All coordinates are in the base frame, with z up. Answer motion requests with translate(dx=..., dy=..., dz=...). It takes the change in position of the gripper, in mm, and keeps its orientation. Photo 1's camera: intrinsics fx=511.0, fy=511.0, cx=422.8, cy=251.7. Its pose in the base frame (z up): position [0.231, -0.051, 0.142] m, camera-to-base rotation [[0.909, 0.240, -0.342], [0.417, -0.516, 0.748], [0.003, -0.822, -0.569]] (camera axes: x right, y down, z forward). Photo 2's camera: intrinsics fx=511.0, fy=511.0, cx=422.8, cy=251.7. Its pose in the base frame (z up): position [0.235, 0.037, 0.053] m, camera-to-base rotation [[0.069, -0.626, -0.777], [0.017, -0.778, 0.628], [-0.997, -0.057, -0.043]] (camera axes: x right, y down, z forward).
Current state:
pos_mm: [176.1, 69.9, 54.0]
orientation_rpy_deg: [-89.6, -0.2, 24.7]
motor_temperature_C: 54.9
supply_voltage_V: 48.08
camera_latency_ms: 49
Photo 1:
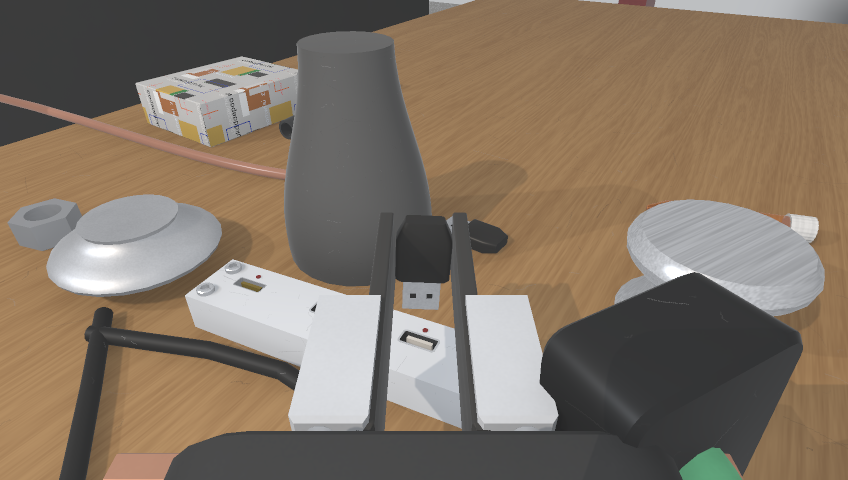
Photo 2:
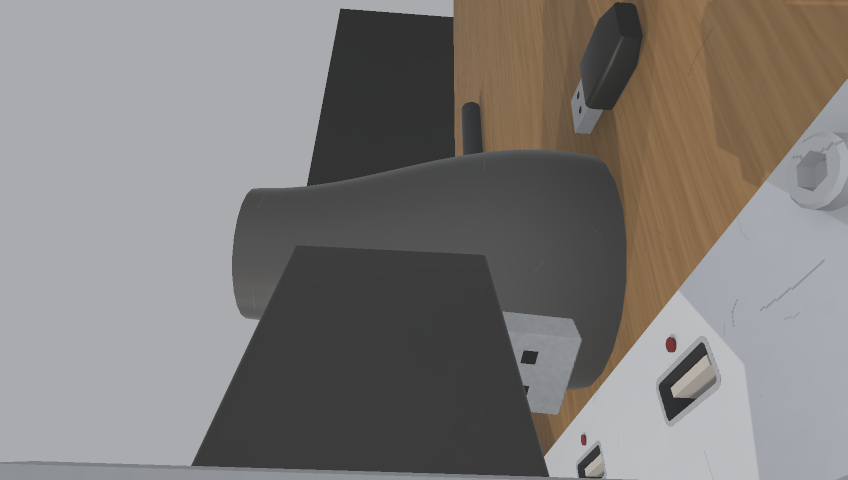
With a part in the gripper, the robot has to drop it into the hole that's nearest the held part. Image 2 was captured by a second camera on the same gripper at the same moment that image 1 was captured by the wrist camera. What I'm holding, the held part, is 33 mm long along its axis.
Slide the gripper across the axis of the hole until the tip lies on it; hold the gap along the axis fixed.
translate(dx=0.1, dy=-1.4, dz=0.0)
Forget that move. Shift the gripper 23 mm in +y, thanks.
translate(dx=0.0, dy=23.0, dz=0.0)
